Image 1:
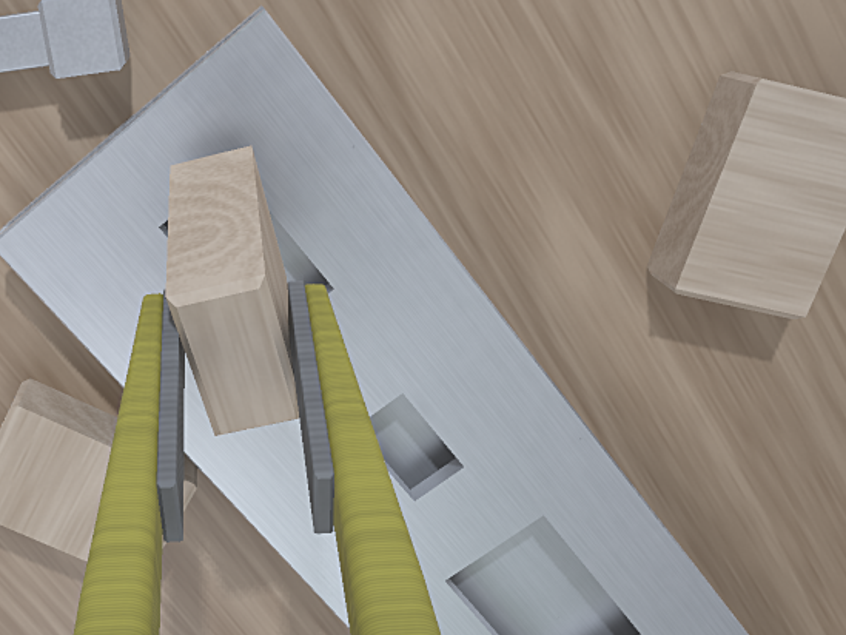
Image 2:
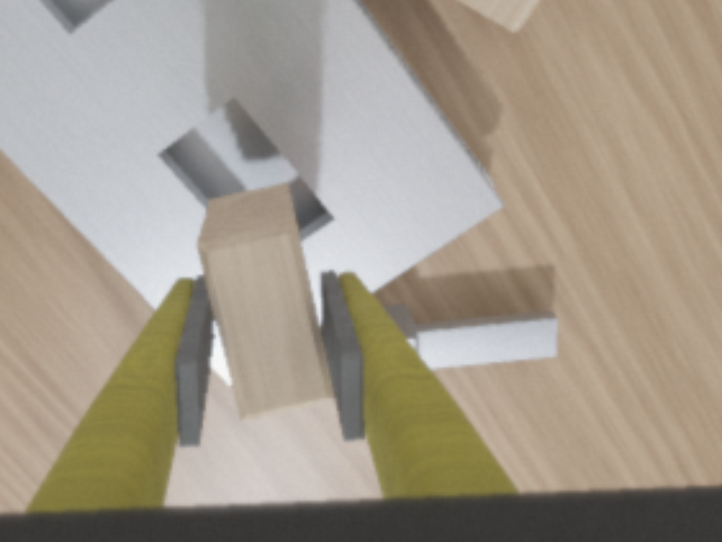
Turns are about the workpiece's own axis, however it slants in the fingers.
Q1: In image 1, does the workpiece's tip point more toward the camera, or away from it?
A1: away

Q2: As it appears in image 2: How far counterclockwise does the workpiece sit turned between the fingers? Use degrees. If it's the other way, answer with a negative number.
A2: +11
